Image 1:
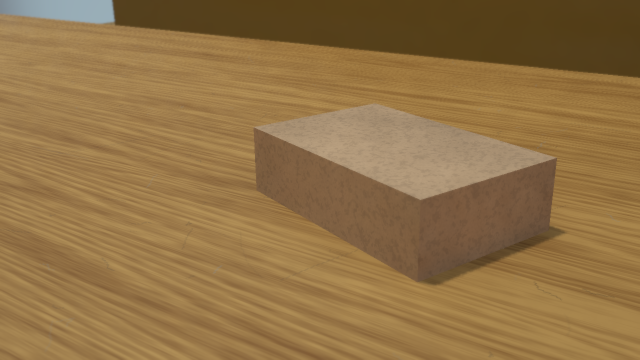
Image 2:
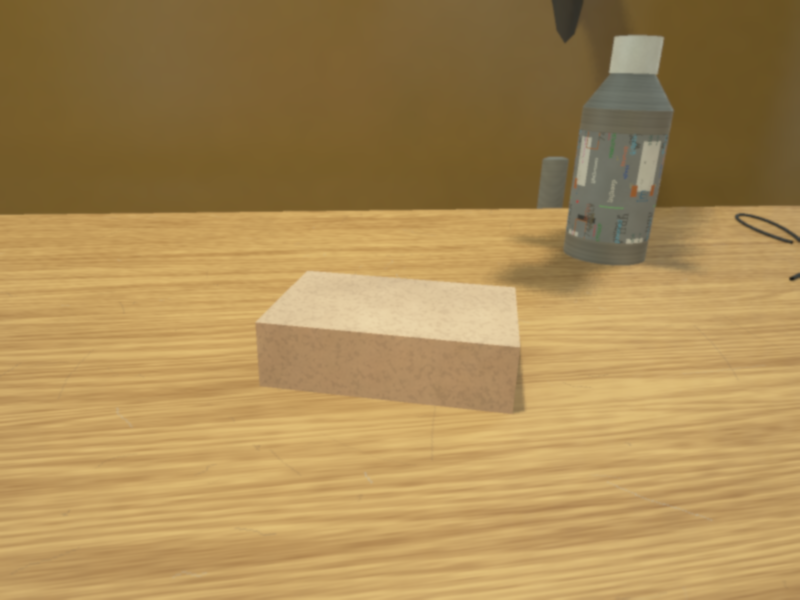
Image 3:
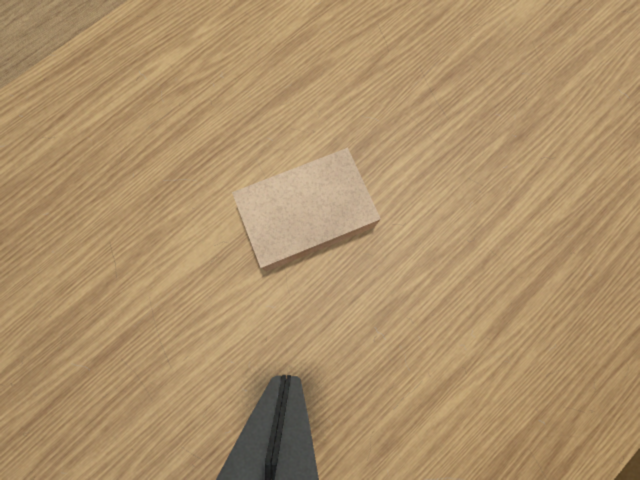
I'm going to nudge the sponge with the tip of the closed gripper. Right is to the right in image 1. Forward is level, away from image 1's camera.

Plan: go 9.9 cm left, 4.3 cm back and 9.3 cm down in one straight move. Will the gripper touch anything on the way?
No.
